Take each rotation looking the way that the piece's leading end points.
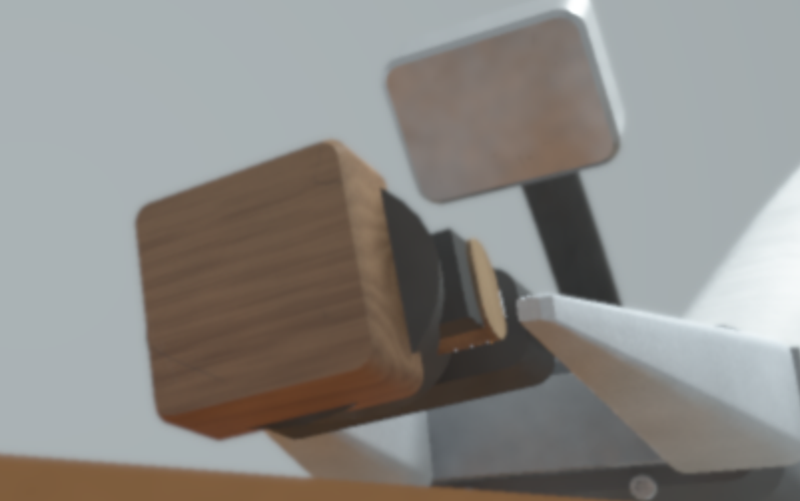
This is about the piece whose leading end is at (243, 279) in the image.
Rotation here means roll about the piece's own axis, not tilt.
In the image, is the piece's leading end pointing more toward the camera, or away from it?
Toward
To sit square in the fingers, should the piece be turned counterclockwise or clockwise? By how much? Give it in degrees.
5.9° counterclockwise
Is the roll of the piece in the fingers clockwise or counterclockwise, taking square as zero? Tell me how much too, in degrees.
5.9° clockwise
